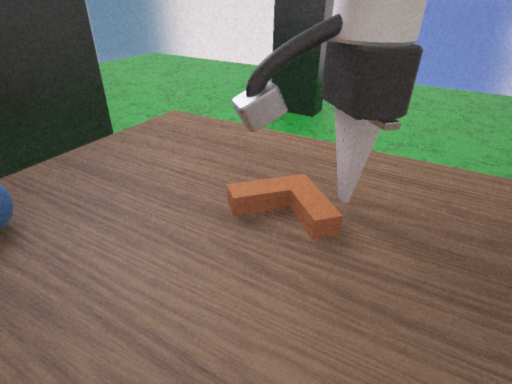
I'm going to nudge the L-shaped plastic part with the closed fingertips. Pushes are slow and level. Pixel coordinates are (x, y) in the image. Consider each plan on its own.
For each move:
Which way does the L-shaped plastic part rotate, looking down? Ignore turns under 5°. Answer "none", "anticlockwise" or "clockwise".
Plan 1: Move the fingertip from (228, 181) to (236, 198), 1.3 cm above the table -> anticlockwise
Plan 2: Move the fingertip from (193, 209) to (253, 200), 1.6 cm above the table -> none
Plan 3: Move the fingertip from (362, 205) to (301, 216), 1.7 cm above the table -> clockwise
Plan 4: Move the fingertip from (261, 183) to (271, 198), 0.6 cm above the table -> anticlockwise
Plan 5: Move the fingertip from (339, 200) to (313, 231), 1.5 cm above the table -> clockwise
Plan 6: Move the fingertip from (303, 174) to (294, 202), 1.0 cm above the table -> clockwise
